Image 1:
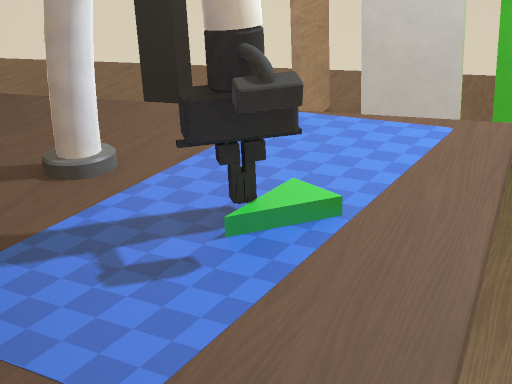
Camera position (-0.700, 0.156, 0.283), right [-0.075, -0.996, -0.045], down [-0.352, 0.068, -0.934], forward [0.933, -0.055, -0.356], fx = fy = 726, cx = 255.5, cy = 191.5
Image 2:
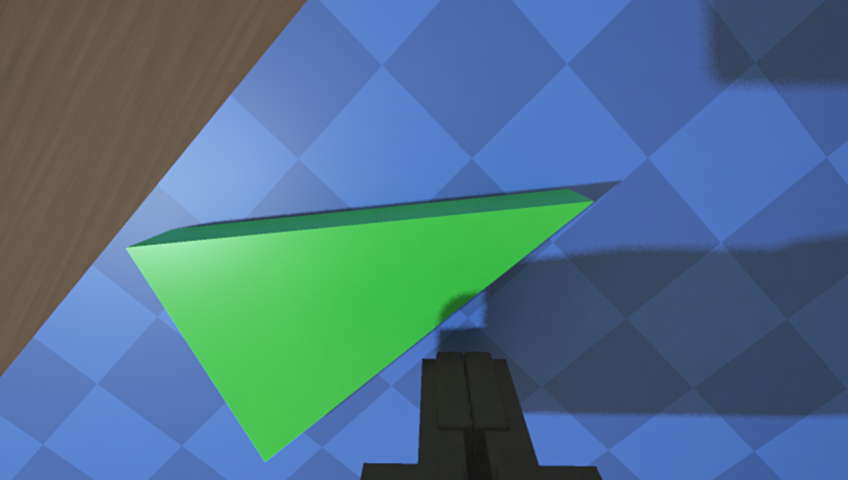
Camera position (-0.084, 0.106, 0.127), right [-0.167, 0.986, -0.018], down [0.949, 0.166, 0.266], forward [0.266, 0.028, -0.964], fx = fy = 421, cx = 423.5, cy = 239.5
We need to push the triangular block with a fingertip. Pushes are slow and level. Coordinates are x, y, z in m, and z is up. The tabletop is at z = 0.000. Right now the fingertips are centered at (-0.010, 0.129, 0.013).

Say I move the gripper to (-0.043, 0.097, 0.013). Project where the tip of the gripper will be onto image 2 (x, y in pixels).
(374, 263)

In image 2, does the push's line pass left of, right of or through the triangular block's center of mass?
Right of it

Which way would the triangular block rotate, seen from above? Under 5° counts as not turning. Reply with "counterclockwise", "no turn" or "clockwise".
counterclockwise
